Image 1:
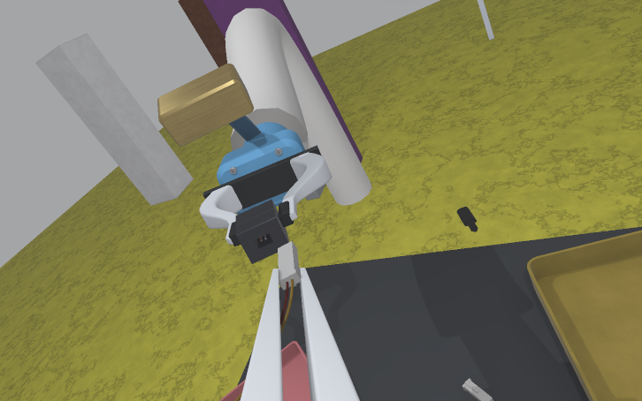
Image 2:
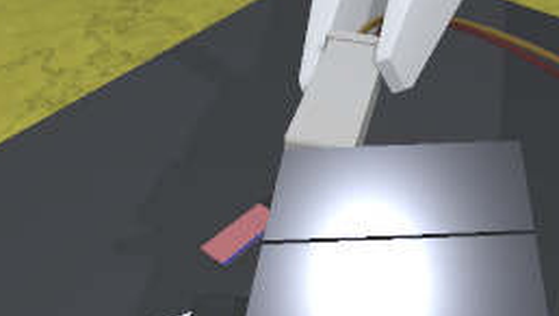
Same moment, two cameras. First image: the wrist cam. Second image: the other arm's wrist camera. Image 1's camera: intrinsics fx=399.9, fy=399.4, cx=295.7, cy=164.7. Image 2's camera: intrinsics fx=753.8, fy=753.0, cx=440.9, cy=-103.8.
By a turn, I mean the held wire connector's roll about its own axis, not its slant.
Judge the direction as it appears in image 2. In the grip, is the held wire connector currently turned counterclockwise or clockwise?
clockwise
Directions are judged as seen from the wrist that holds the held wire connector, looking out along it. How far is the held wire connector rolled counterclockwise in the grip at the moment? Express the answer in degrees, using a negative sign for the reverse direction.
31
